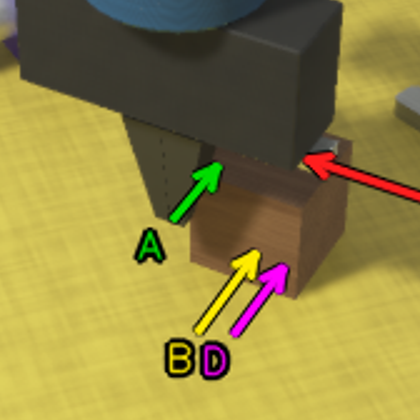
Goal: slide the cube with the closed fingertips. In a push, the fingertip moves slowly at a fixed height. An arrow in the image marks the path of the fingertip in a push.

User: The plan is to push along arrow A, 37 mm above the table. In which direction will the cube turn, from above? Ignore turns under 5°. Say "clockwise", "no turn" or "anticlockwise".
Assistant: clockwise
